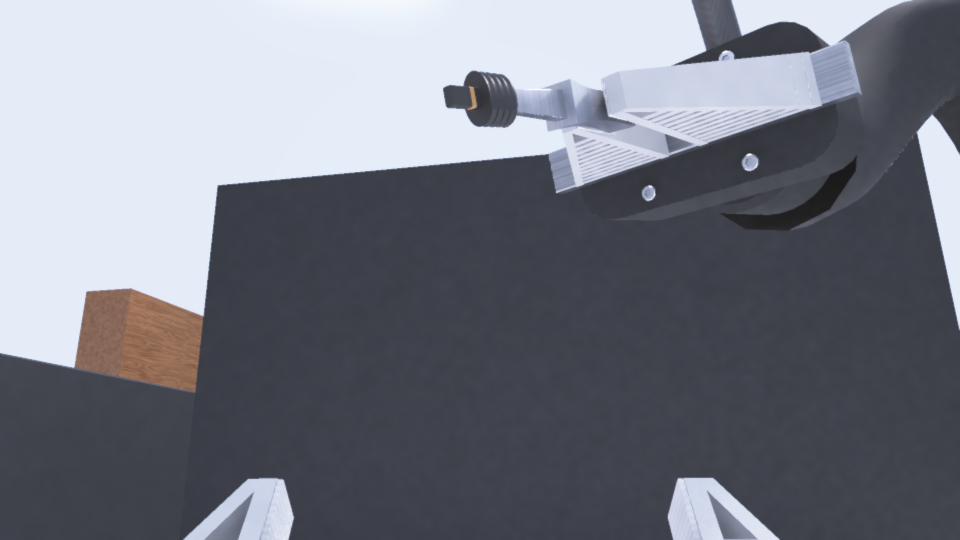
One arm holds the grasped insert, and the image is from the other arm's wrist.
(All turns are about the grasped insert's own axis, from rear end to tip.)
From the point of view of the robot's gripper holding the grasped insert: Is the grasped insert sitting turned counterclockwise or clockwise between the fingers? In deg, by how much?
Counterclockwise, 5°

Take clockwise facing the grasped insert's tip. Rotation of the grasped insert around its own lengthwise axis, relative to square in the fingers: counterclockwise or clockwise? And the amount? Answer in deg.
Clockwise, 5°
